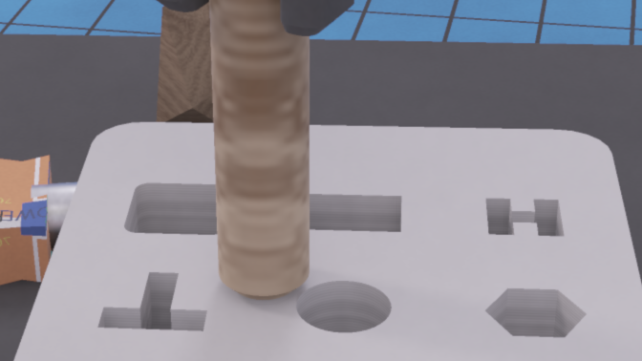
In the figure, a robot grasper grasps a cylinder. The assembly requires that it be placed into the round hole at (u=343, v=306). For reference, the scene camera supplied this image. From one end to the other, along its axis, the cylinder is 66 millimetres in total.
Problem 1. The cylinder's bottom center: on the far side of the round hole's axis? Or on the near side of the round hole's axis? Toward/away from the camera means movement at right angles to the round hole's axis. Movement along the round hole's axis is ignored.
far side

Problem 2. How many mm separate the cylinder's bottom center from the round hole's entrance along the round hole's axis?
0.1 mm

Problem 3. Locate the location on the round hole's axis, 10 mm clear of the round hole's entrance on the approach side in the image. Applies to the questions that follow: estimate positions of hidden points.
(344, 244)

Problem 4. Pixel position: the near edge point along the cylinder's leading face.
(263, 300)

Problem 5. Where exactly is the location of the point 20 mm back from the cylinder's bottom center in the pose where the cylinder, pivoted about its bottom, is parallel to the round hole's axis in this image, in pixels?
(262, 159)

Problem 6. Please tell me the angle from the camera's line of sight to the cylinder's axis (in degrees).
57

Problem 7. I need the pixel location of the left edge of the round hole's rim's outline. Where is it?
(296, 306)

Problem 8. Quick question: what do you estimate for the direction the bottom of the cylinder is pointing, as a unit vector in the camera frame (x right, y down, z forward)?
[0.04, 0.86, 0.51]

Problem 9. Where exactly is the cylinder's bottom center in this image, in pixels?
(264, 283)

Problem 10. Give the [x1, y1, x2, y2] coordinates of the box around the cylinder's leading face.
[232, 266, 295, 300]

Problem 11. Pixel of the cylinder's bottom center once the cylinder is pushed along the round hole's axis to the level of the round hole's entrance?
(264, 283)

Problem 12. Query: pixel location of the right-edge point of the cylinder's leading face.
(295, 283)

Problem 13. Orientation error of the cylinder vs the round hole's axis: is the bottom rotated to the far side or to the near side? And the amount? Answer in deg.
0°
